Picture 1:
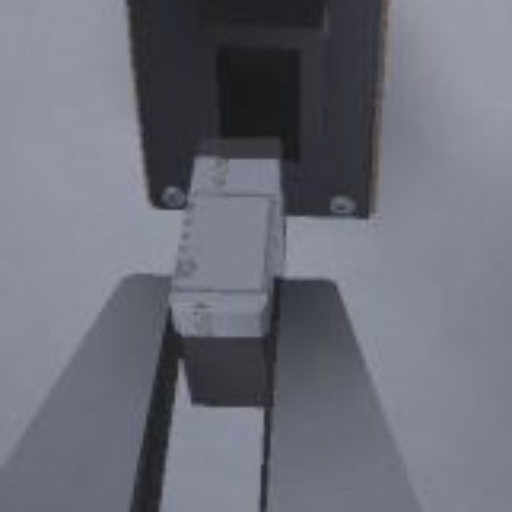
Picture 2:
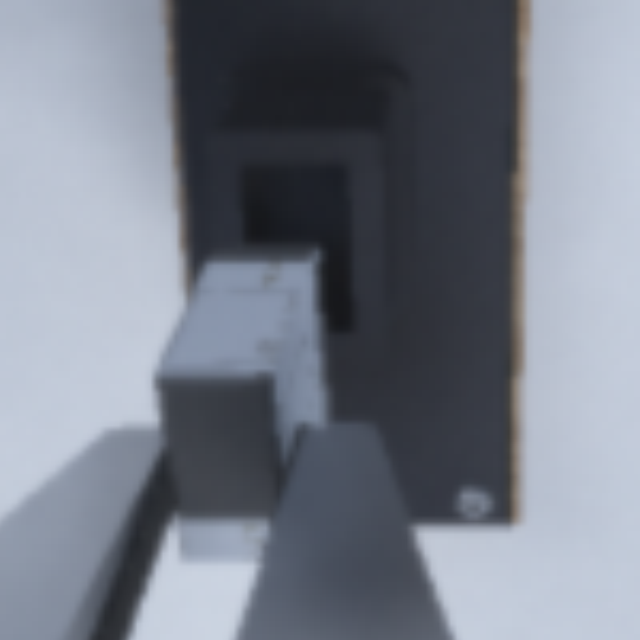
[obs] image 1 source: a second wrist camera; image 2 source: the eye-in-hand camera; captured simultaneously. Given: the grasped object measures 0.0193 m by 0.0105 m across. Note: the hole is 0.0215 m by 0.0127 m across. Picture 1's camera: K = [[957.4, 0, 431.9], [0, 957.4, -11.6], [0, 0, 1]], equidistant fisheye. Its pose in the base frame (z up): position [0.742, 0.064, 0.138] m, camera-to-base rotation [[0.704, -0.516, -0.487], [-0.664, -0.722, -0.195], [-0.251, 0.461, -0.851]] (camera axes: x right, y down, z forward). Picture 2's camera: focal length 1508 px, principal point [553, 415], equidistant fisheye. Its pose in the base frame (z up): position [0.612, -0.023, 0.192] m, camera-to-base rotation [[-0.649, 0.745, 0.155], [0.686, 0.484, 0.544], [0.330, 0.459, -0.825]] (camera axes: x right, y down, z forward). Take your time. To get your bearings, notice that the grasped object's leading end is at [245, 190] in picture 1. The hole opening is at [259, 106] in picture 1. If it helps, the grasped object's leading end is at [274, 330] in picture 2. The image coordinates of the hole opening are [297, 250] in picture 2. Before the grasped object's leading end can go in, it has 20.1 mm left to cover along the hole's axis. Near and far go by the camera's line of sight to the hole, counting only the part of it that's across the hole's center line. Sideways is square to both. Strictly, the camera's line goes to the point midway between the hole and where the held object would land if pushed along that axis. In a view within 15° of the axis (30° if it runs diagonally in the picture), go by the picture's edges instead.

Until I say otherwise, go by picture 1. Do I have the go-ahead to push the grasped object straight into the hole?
Yes. It's lined up and straight, so push it straight in.
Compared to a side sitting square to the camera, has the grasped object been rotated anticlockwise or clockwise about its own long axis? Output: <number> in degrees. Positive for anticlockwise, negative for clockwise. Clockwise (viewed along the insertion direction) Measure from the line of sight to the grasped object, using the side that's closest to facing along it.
9
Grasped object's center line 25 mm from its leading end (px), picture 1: [229, 332]
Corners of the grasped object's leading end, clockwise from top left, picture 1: [207, 139], [275, 139], [281, 237], [219, 236]
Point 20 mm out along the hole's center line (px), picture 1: [246, 194]
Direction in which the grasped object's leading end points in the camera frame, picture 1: [-0.07, -0.50, 0.86]
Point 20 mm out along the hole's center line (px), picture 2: [273, 323]
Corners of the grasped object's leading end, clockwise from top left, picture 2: [224, 252], [310, 250], [323, 404], [241, 406]
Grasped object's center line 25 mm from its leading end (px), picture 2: [232, 450]
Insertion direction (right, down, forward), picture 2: [-0.03, -0.48, 0.88]
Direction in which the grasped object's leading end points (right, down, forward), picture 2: [-0.01, -0.48, 0.88]
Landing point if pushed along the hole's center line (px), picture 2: [298, 256]
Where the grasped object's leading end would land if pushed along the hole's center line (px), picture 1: [258, 102]
